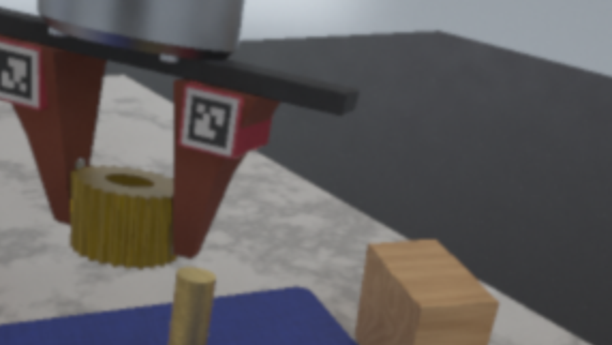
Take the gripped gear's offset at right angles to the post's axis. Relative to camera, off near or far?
Far
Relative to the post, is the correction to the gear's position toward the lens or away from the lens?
Toward the lens
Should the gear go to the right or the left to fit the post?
It should go to the right.
